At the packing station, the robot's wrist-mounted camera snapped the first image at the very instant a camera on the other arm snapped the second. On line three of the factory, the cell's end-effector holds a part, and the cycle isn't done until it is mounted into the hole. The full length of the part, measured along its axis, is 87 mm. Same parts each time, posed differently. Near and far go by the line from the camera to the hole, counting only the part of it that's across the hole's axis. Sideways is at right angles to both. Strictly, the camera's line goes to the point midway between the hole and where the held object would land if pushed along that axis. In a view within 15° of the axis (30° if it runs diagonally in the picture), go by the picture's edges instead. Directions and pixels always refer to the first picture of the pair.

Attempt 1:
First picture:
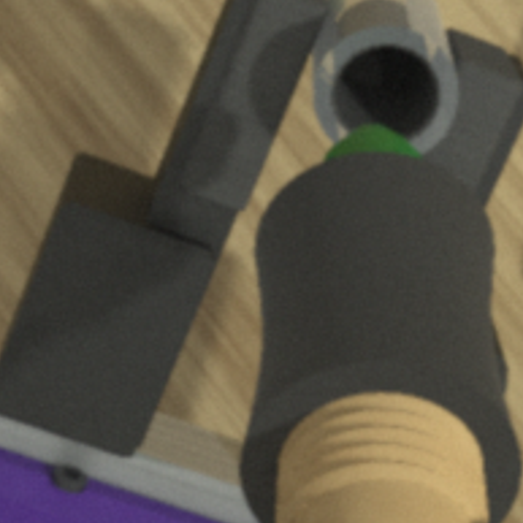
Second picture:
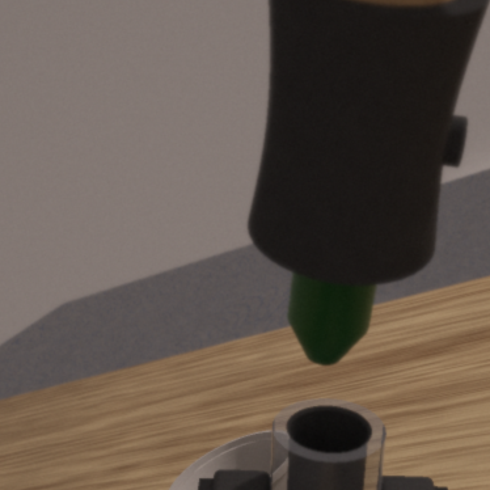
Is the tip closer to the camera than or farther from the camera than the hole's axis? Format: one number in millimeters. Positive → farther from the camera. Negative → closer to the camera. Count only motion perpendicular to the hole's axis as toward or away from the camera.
0.6

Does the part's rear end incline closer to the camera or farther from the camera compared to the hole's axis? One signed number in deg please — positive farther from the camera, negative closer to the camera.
11

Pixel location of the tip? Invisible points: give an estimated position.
(371, 144)

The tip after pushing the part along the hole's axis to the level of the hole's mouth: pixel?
(367, 103)

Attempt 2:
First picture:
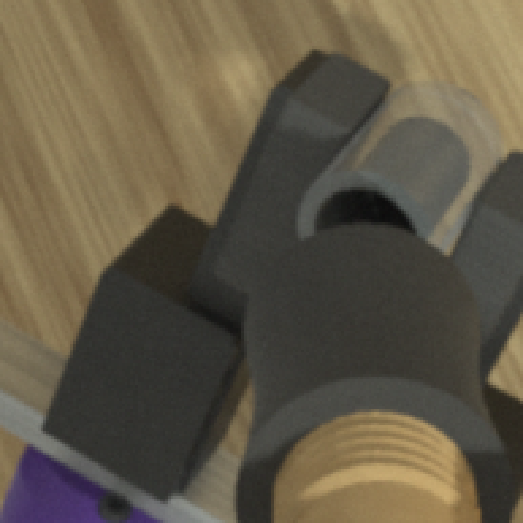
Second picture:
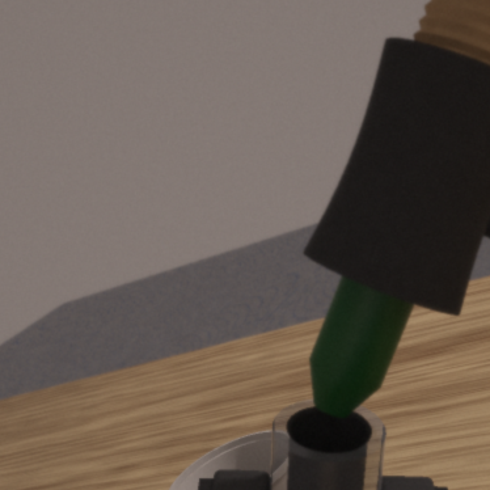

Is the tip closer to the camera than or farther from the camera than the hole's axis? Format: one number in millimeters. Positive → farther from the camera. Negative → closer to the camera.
0.0

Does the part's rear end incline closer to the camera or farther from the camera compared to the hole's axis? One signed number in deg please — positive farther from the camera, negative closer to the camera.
-18

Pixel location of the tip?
(355, 250)

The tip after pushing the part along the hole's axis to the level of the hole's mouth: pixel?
(366, 236)

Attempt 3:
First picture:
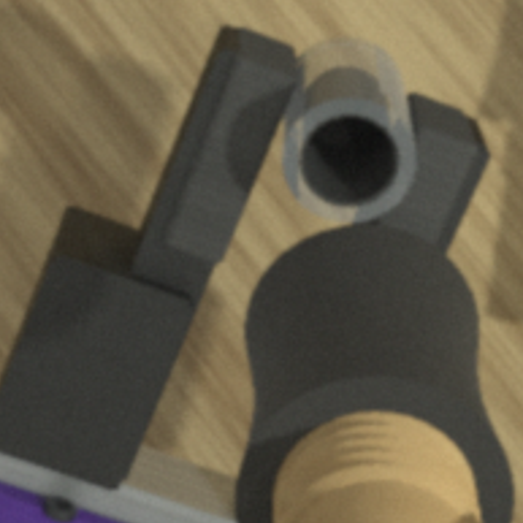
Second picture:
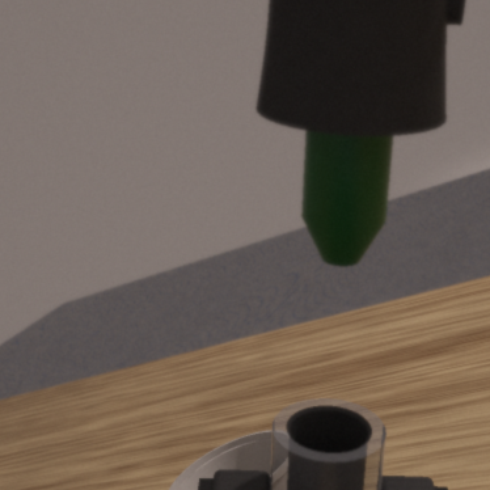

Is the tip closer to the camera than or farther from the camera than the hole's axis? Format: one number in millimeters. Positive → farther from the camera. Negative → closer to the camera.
0.0

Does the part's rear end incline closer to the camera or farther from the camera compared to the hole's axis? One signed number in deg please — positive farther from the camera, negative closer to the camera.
0

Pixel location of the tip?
(355, 250)

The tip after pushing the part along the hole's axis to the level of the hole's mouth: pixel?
(349, 161)

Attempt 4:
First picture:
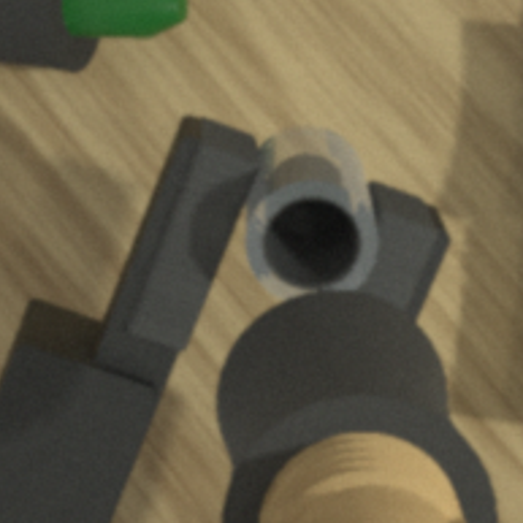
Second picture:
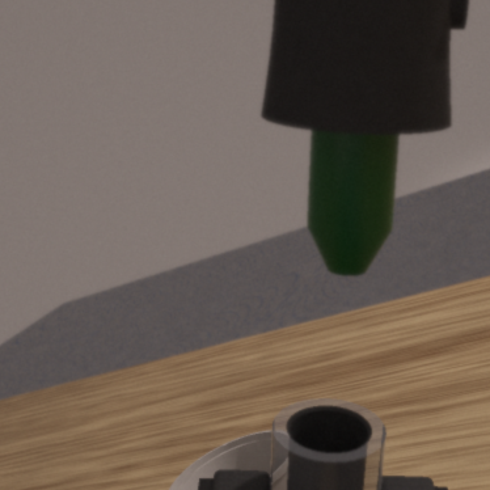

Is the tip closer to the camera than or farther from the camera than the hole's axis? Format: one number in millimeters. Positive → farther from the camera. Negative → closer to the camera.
2.3

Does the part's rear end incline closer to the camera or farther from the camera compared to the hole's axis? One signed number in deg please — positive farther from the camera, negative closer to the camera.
-5

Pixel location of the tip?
(319, 340)

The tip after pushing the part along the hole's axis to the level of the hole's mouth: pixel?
(310, 260)

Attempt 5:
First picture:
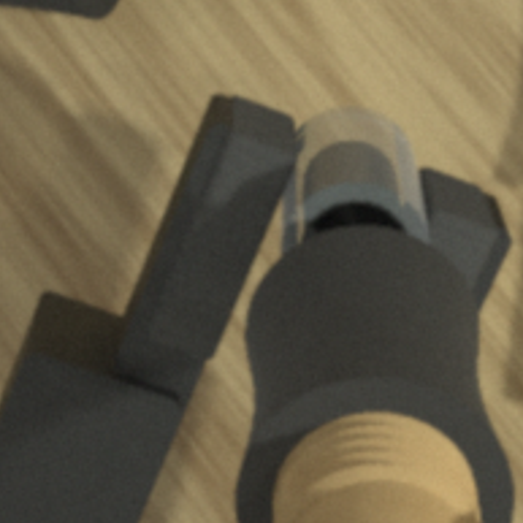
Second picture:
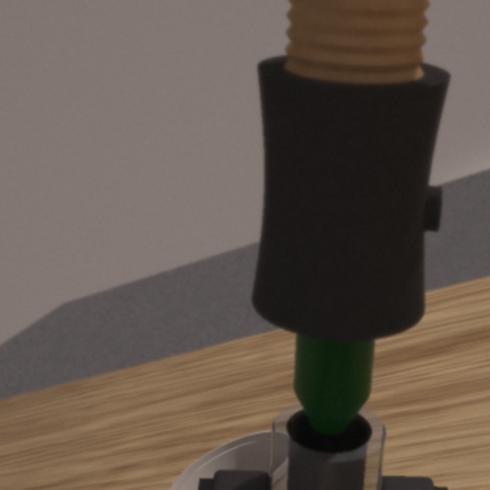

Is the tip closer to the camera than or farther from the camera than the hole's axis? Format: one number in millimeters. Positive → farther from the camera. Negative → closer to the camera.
-0.1

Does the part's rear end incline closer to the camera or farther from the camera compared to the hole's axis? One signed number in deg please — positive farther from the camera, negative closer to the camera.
0

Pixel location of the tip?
(356, 253)

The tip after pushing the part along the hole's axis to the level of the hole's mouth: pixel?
(355, 251)

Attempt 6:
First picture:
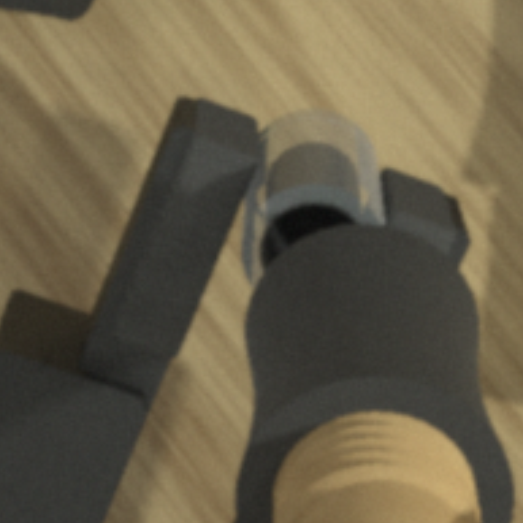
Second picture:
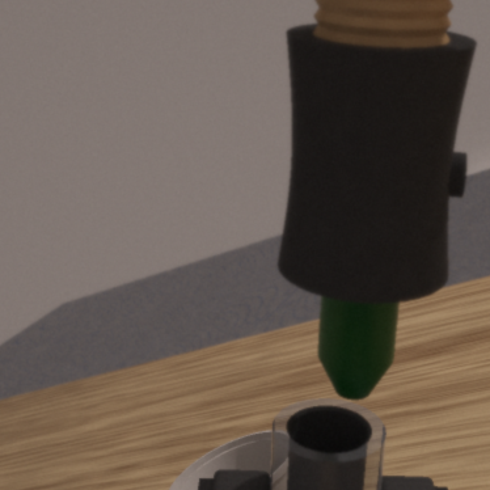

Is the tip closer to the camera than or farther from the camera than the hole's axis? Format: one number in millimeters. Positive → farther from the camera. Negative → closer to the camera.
-2.0

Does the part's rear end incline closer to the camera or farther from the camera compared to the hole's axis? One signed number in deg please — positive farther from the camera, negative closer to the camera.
0

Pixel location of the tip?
(355, 250)

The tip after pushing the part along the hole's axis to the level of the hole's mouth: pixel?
(354, 234)
